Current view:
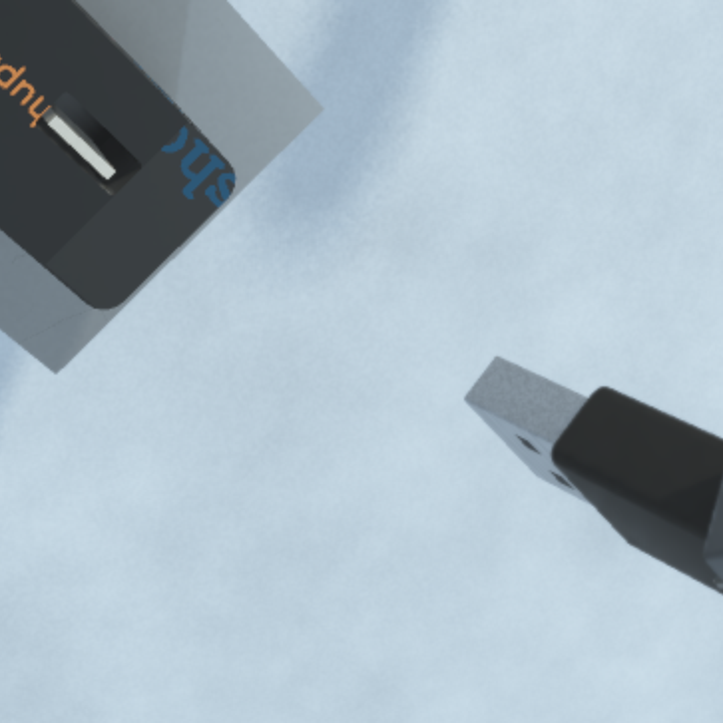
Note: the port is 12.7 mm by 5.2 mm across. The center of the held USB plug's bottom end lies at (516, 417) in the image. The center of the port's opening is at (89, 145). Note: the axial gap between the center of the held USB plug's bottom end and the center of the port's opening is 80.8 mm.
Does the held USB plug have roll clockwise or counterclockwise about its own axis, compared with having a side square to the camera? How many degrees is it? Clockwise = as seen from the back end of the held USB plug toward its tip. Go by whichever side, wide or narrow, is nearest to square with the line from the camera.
15° clockwise
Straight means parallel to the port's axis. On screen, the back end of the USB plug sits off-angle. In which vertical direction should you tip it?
Down
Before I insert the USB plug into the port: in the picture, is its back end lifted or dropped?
Lifted
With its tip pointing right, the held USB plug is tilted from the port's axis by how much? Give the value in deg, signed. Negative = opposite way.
-13
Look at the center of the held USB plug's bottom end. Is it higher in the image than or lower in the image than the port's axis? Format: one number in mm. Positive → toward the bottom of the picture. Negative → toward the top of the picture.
-3
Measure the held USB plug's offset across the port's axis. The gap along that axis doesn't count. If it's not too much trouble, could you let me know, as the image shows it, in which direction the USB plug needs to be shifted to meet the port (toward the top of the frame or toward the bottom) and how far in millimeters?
Toward the bottom of the frame, 3 mm
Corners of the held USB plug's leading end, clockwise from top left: (495, 353), (569, 435), (537, 477), (460, 398)
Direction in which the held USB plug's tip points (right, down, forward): [-0.61, -0.37, 0.70]
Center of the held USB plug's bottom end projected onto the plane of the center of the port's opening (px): (210, 97)
